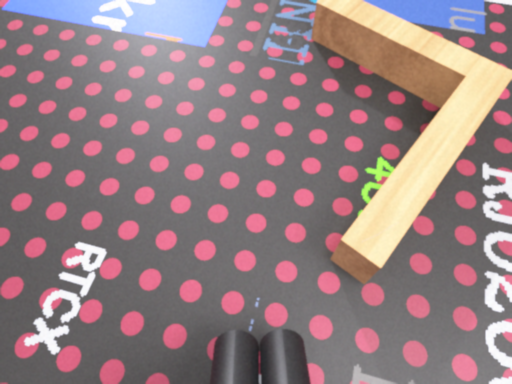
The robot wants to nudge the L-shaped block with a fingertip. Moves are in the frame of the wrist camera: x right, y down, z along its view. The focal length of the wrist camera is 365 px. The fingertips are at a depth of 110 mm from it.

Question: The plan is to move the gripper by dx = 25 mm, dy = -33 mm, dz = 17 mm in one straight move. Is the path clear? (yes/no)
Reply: no

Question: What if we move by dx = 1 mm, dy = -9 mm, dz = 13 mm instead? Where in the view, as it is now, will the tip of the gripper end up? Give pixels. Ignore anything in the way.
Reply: (261, 303)

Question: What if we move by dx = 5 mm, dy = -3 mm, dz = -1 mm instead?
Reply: (276, 336)

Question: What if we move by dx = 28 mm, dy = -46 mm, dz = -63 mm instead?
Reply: (479, 195)

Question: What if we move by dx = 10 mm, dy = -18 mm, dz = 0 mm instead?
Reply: (291, 287)
